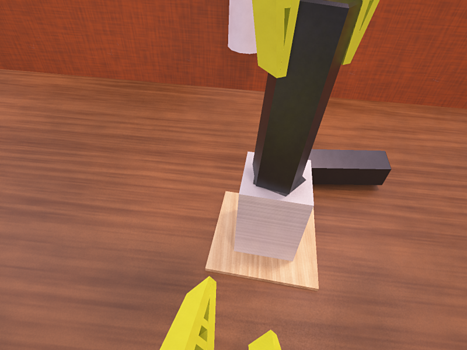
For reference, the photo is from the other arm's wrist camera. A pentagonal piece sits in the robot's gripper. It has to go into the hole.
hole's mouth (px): (277, 175)
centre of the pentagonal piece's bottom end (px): (275, 176)
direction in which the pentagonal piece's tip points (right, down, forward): [-0.08, 0.73, 0.68]
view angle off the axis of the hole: 48°
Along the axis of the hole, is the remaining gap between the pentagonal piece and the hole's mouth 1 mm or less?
yes
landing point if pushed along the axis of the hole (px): (275, 177)
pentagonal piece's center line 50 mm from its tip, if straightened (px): (290, 103)
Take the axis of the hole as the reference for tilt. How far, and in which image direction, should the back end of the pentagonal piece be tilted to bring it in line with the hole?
2° to the left
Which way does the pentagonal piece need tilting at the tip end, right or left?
Right
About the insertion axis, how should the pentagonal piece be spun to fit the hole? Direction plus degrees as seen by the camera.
CW 12°
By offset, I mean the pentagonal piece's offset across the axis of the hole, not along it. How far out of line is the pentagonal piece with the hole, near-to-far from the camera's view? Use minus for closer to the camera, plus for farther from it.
-2 mm
